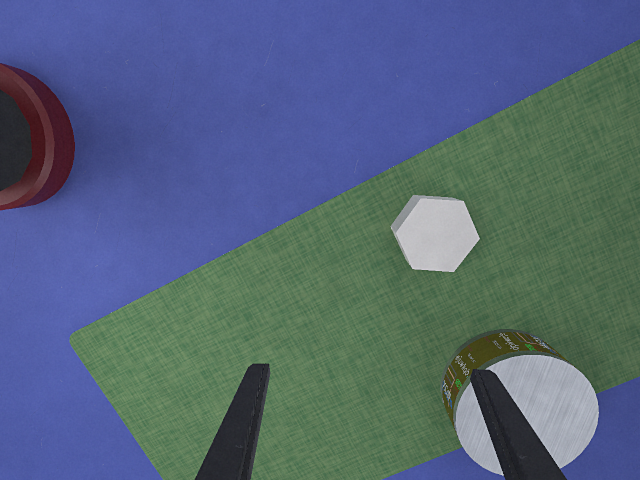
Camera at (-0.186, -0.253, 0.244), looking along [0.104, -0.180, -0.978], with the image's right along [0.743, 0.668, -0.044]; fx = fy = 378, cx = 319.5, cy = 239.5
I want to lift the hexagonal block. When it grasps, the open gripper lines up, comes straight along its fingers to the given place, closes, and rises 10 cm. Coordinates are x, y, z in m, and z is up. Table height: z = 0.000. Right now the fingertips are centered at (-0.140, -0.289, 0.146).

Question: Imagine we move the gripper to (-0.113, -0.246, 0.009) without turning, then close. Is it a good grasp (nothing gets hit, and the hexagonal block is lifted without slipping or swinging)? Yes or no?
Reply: Yes

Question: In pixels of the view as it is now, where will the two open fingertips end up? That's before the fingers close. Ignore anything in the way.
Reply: (384, 233) and (476, 234)

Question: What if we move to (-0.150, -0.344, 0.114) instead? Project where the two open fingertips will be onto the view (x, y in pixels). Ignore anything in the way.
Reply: (176, 400) and (320, 405)

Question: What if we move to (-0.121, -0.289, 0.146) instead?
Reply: (318, 408) and (516, 414)

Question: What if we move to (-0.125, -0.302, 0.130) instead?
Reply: (287, 396) and (458, 401)

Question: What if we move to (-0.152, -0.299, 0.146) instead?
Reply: (216, 362) and (415, 367)

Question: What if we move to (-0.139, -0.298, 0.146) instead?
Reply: (253, 390) and (450, 396)

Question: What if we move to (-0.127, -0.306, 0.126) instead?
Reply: (277, 394) and (442, 399)

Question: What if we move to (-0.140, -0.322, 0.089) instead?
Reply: (244, 349) and (371, 352)

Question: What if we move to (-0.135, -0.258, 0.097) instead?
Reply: (350, 258) and (495, 260)
